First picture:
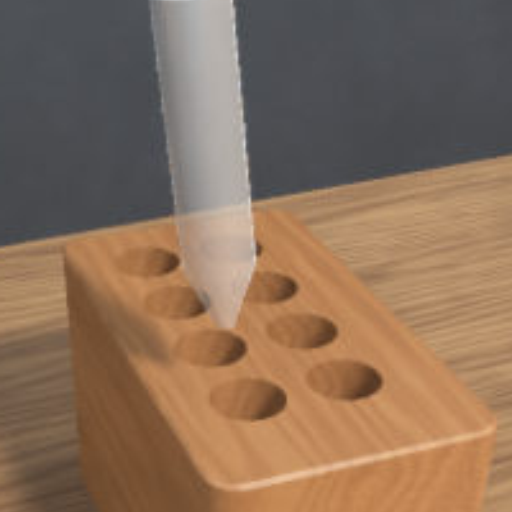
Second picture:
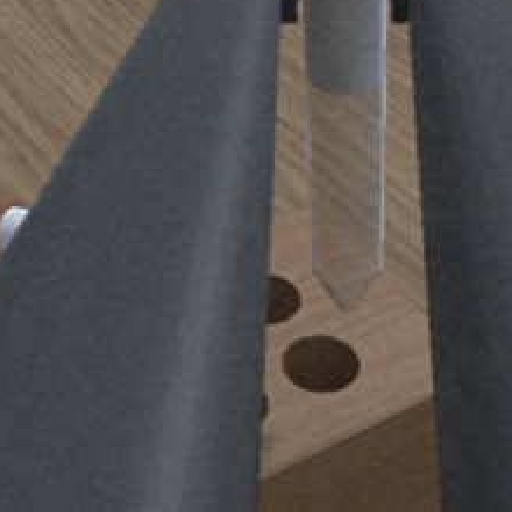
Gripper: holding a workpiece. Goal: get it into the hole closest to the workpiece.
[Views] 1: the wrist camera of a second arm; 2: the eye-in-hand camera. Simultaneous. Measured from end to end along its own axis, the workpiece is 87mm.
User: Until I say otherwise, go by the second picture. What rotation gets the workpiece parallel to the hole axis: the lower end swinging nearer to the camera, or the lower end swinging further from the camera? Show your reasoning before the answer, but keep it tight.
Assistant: If it were straight, the workpiece would be seen about 48° from end-on
It's seen about 41° from end-on
Its back end leans 48 - 41 = 7° nearer to the camera, so its lower end points further from the camera
Final answer: Nearer
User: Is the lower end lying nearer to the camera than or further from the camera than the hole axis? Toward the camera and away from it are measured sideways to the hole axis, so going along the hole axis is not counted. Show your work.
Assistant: The second picture: lower end at (347, 305), hole at (320, 363)
The first picture: lower end at (225, 325), hole at (248, 398)
Let g be the gap along the axis, d the offset away from the second picture's camera, and s the offset to the right in the second picture
s ≈ 3.3 mm
In the second picture it looks 8.0 mm out along the axis: 0.72 g + 0.69 d - 0.01 s = 8.0
In the first picture it looks -3.4 mm across the axis (right is positive): 0.97 d - 0.25 s = -3.4
Solving: g = 13.7 mm, d = -2.7 mm
Final answer: Nearer
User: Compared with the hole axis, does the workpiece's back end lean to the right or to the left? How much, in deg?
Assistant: 3 deg left
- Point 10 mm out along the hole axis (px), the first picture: (249, 339)
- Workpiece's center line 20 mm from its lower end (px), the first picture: (210, 183)
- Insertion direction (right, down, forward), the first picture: [-0.01, 0.76, 0.65]
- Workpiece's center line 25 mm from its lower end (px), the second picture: (346, 176)
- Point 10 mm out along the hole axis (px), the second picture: (323, 310)
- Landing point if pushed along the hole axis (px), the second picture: (342, 378)
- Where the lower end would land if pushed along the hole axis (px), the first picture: (224, 407)
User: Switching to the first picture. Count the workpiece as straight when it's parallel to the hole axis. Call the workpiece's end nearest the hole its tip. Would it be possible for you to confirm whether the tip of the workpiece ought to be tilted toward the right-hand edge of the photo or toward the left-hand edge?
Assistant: It ought to be tilted toward the left-hand edge.
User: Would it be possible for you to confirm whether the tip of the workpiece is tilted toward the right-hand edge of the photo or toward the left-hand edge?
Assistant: It is tilted toward the right-hand edge.
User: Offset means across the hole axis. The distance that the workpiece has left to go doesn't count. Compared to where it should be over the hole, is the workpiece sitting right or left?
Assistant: left
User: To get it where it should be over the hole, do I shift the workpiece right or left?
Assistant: right
